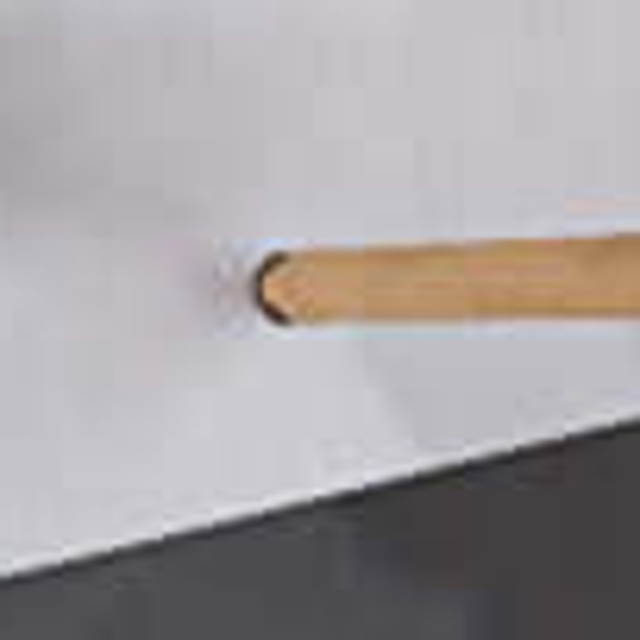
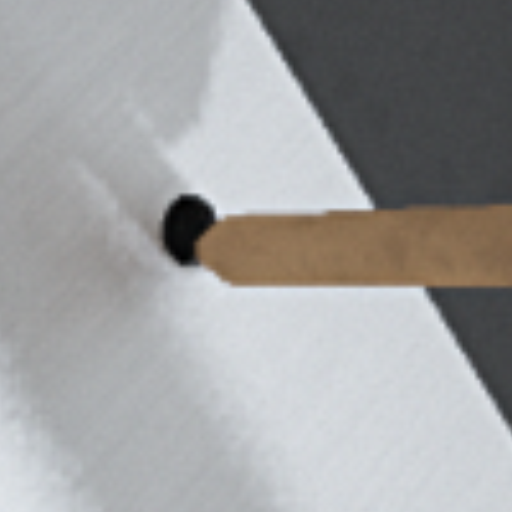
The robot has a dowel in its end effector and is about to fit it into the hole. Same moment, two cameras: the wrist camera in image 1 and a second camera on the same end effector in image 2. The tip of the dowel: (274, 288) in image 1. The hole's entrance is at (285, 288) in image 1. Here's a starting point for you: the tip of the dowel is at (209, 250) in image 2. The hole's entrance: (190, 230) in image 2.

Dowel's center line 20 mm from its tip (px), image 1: (466, 281)
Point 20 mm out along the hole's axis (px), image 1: (467, 292)
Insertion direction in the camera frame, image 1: [-0.71, -0.01, 0.70]
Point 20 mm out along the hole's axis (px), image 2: (372, 230)
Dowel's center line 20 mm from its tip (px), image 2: (382, 248)
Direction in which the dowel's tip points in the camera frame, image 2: [-0.69, 0.01, 0.73]
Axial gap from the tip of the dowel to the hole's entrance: 1.1 mm
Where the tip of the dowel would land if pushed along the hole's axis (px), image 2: (200, 250)
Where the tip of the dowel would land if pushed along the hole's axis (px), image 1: (265, 288)

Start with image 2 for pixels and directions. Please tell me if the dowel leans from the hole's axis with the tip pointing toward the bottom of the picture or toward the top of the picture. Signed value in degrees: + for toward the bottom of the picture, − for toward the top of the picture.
0.7

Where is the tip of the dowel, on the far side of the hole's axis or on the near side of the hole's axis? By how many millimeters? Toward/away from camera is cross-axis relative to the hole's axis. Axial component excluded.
0.9 mm to the far side

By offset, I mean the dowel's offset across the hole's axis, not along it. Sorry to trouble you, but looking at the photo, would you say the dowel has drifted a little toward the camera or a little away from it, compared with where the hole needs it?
away

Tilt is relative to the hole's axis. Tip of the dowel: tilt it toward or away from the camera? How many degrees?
Toward, 2.8°

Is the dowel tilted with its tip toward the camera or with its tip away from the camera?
It's tilted 2.8° with its tip away from the camera.

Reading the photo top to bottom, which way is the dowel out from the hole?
Toward the bottom

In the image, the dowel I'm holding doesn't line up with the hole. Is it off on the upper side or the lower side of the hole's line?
lower
